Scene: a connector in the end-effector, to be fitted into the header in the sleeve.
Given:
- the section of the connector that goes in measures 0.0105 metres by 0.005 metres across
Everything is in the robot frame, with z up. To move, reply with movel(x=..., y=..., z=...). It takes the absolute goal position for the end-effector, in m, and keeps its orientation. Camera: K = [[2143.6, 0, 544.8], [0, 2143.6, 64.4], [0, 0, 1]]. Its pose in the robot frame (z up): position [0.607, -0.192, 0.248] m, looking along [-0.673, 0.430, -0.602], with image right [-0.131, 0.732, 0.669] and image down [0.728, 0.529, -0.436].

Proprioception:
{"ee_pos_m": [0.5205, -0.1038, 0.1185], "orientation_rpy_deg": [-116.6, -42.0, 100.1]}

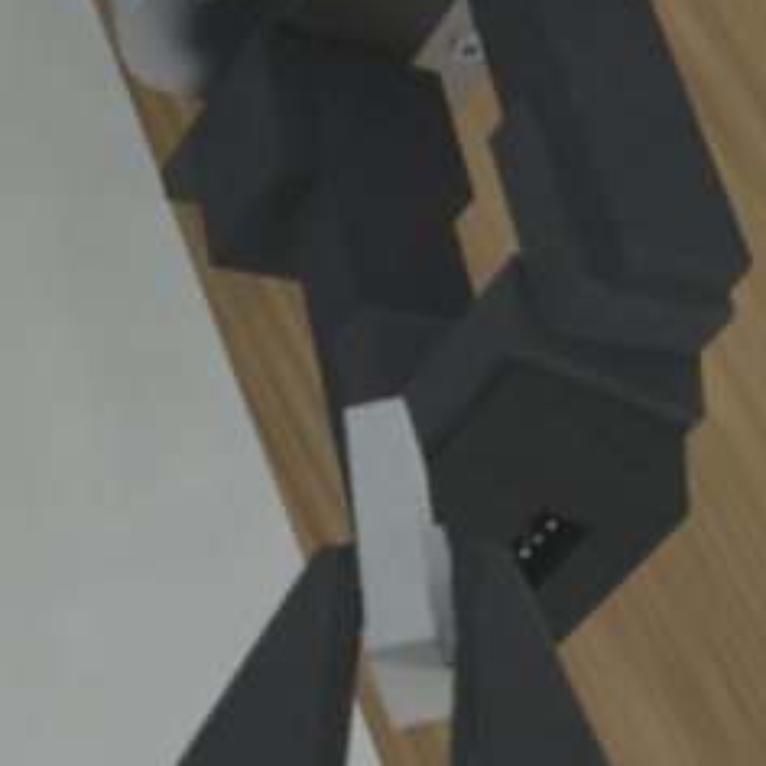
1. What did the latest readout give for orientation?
[-116.6, -42.0, 100.1]
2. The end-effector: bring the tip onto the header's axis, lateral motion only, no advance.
movel(x=0.5222, y=-0.0775, z=0.1096)
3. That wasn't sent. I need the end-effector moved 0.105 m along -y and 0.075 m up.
movel(x=0.5205, y=-0.2088, z=0.1935)
